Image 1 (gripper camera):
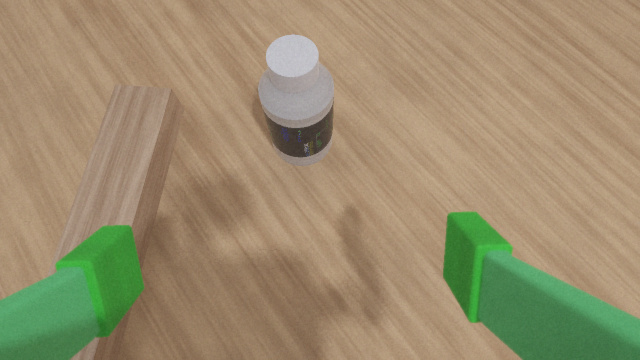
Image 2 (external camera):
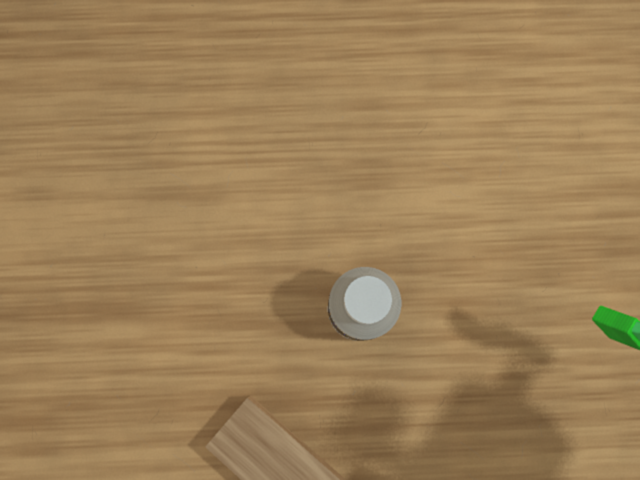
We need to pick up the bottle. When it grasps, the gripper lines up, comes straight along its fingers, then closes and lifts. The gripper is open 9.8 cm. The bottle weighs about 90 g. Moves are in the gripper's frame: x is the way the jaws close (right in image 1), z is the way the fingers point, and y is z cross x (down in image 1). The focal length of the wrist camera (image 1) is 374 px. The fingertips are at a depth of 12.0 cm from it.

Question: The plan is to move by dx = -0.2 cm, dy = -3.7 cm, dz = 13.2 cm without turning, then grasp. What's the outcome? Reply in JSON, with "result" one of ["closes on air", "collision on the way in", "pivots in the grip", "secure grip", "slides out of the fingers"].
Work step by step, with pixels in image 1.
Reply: Open fingertips: [218, 98] and [375, 92]
Their height above the table: 5.4 cm
Way in: clear.
The fingers overlap it by 3.6 cm from their tips.
Width at the pads: 4.4 cm
Once gripped, the pads press on it head-on.
Weight: about 90 g
Center of mass: [298, 109]
The pads can hold that.
Answer: {"result": "secure grip"}
